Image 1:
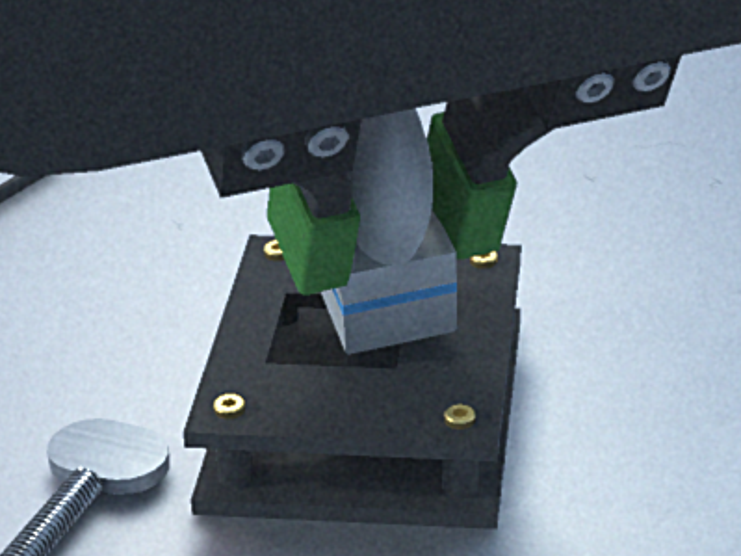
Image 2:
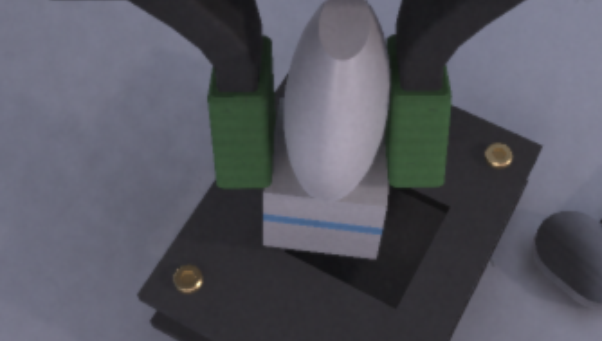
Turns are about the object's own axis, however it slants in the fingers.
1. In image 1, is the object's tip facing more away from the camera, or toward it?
away
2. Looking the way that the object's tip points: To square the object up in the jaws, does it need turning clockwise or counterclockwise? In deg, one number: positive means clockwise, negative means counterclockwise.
-6
